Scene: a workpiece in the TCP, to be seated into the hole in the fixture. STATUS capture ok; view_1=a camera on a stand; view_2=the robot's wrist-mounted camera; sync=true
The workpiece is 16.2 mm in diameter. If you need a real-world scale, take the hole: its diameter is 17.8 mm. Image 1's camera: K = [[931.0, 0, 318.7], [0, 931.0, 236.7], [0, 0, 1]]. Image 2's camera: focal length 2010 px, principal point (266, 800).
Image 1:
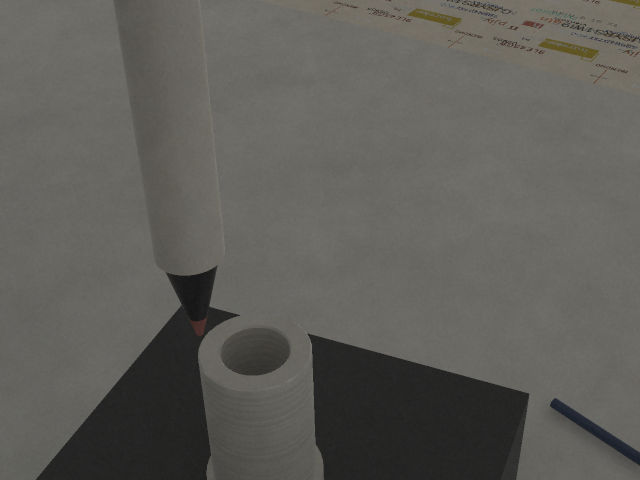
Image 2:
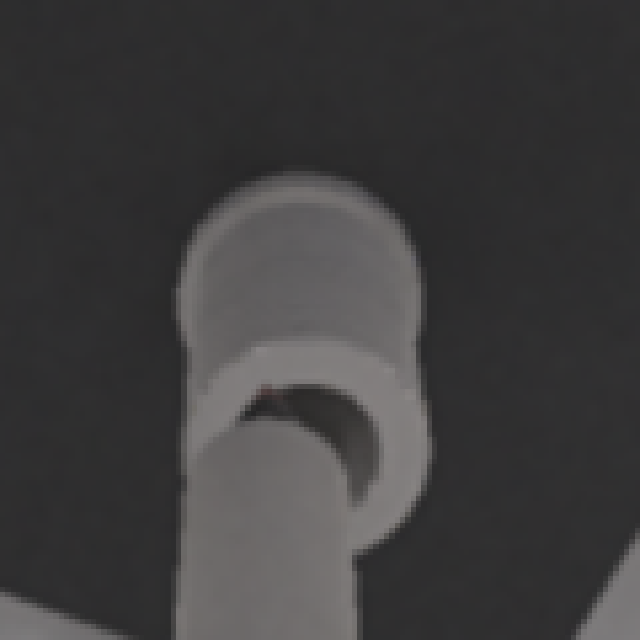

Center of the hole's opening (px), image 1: (255, 349)
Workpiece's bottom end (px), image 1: (200, 333)
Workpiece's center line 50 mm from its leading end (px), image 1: (177, 157)
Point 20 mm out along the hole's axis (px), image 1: (249, 288)
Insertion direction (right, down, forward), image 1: [0.02, 0.81, 0.59]
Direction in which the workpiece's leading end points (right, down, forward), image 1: [0.02, 0.81, 0.59]
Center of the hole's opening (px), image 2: (305, 455)
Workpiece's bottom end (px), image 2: (266, 391)
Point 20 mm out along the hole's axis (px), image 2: (308, 537)
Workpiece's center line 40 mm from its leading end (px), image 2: (266, 570)
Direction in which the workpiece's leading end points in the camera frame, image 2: [0.00, -0.59, 0.81]
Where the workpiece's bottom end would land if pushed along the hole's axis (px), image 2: (266, 355)
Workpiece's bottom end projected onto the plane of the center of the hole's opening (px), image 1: (203, 363)

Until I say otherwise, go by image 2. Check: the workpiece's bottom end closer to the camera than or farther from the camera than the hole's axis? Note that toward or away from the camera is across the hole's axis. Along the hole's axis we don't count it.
Closer

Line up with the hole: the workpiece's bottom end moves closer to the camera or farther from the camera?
Farther

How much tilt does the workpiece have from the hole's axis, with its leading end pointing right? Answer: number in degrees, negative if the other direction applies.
0.0

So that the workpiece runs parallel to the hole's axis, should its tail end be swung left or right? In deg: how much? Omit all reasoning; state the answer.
0.0°

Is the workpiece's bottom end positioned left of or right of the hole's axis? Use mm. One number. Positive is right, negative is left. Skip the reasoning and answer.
-4

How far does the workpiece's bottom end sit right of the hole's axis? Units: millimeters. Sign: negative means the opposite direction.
-4
